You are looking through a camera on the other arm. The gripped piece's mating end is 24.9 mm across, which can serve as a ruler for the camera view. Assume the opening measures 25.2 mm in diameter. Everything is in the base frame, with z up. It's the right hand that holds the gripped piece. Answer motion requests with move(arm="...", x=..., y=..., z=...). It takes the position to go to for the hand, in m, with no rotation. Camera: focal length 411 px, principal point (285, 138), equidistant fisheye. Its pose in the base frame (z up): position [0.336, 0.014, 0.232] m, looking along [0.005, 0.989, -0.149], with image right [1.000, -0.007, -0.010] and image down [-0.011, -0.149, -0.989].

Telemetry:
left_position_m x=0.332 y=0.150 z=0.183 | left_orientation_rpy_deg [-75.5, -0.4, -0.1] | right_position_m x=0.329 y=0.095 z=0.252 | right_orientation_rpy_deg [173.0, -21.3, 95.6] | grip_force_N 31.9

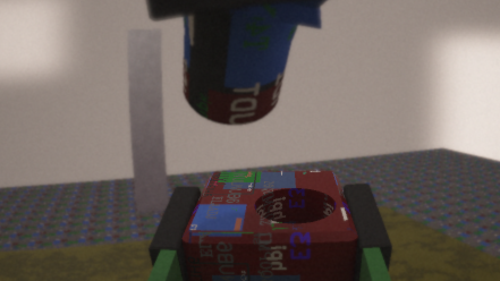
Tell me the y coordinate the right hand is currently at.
0.095
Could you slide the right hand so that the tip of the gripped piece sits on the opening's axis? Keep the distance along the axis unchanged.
move(arm="right", x=0.346, y=0.105, z=0.253)
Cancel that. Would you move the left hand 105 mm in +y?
move(arm="left", x=0.332, y=0.255, z=0.183)
